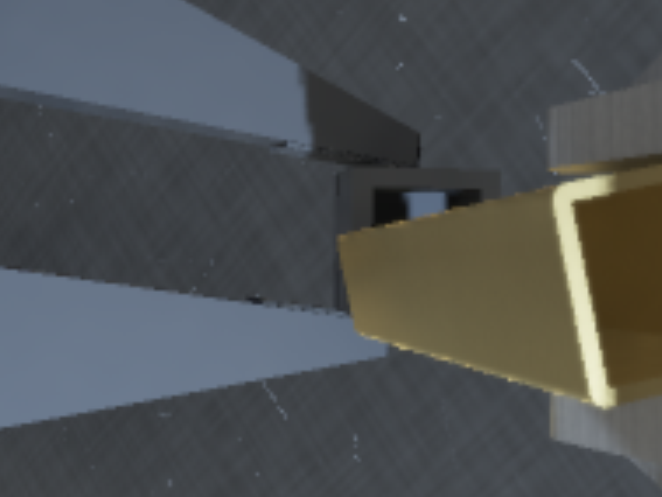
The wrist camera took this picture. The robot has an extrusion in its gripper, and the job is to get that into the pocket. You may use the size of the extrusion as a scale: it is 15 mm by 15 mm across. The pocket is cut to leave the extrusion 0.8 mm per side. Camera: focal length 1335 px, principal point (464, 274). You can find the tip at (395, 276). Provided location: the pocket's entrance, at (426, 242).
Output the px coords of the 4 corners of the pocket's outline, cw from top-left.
(372, 186), (481, 189), (479, 298), (370, 297)
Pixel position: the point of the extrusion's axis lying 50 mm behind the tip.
(473, 276)
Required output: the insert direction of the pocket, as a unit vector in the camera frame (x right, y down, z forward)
[-0.19, -0.03, 0.98]
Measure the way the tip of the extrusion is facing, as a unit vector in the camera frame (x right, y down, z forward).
[-0.22, 0.00, 0.98]
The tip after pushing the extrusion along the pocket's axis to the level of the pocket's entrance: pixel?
(390, 275)
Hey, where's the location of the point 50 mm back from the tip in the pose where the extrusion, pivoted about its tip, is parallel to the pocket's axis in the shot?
(459, 288)
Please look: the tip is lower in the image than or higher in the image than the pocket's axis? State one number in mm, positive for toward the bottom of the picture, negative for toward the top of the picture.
4.9
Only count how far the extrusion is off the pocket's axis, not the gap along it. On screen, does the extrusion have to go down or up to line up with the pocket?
Up
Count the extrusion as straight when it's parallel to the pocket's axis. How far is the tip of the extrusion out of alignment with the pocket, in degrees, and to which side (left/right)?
2 degrees, left
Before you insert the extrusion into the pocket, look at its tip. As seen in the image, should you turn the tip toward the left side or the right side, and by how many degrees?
The right side, 2 degrees
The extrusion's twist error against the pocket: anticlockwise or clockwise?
The twist error is anticlockwise.
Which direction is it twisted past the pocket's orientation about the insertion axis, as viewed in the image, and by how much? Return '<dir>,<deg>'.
counterclockwise,12
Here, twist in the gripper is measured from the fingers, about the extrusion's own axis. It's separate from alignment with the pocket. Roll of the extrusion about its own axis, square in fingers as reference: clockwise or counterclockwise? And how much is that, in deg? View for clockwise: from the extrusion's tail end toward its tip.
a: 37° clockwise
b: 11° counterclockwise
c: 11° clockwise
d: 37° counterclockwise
b
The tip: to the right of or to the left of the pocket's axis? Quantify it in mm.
Left, 5.4 mm
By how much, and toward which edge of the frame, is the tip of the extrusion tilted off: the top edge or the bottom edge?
2° toward the bottom edge
